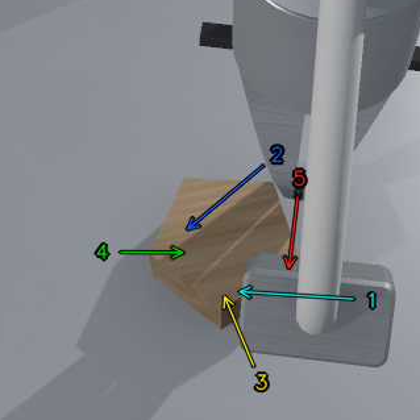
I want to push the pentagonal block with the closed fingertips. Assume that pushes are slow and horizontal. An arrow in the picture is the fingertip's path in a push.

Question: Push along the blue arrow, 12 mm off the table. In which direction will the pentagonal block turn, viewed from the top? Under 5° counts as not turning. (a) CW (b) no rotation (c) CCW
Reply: c
